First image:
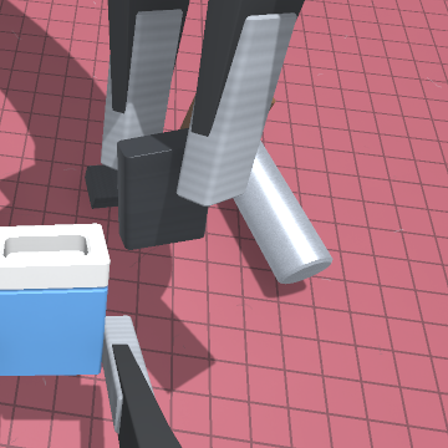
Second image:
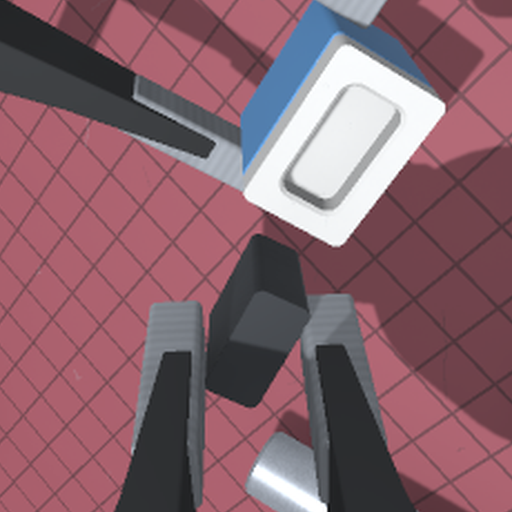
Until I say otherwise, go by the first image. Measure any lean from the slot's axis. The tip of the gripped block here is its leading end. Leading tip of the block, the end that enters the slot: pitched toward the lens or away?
Away
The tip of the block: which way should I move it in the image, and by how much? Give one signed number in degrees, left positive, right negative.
5°
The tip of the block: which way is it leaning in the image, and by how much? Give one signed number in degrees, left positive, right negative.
-5°
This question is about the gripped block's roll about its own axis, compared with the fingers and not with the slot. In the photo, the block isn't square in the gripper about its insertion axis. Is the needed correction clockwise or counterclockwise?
Counterclockwise
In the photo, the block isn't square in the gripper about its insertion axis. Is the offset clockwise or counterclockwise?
Clockwise
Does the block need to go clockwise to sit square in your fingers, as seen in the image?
No
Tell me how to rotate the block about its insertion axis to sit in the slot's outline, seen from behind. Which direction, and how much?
Clockwise, 5 degrees
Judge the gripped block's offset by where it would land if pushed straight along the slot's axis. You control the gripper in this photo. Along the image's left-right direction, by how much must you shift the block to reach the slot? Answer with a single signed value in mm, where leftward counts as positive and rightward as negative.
+29 mm
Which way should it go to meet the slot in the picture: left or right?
Left
